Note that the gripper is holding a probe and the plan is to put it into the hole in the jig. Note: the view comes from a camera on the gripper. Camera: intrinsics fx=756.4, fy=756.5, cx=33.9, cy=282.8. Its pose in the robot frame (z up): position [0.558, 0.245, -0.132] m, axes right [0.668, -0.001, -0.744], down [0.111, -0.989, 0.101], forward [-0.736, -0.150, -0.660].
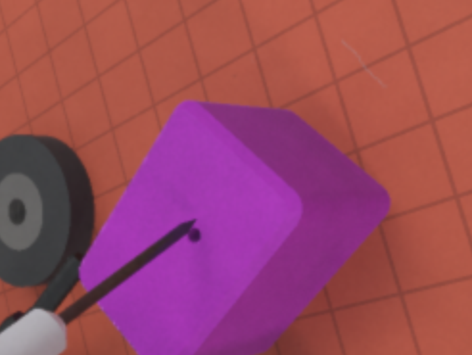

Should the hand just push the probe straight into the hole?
Not yet. Tilt the probe's tail end 25° toward the top of the picture and 9° nearer to the camera, pivoting on its tip. Move the probe 2.8 mm toward the bottom of the picture and 1.9 mm further from the camera. Then push it straight in.
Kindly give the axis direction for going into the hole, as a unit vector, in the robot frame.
[0.00, 0.00, -1.00]
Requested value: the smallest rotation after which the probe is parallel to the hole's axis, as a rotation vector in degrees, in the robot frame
[-26, 5, 0]
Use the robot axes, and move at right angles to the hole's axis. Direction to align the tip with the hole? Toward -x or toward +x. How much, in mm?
-x, 1.5 mm
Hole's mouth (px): (193, 235)
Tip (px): (195, 219)
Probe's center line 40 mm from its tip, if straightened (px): (28, 232)
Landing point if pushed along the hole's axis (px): (200, 219)
